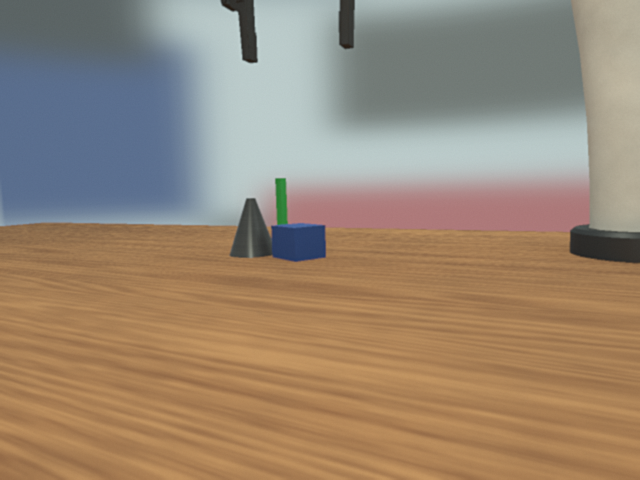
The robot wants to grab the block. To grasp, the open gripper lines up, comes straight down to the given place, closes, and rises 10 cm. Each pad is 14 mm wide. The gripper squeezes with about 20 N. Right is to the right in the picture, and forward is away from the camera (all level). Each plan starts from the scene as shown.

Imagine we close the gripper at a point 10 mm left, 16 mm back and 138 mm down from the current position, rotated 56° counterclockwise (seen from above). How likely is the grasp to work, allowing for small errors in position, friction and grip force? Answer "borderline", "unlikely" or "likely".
unlikely

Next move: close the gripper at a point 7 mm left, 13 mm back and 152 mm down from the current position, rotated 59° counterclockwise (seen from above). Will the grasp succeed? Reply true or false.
true

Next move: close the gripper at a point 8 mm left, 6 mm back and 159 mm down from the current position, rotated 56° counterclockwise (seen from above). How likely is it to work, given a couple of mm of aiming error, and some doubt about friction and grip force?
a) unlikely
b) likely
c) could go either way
b

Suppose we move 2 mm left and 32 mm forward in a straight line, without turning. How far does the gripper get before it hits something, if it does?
All the way

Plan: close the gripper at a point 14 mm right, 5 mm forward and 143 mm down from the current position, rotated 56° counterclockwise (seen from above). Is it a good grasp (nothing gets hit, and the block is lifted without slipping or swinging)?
No

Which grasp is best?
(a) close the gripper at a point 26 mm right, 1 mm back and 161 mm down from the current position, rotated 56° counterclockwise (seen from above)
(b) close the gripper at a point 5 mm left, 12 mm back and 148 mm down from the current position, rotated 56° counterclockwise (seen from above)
(b)

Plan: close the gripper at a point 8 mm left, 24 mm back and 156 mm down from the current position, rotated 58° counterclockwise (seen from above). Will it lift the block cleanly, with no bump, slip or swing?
Yes

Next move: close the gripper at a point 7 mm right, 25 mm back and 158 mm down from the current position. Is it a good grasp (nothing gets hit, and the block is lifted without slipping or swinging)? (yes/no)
no

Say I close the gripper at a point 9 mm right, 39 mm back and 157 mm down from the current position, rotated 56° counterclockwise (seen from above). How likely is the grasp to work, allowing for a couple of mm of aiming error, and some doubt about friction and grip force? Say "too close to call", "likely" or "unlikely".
too close to call
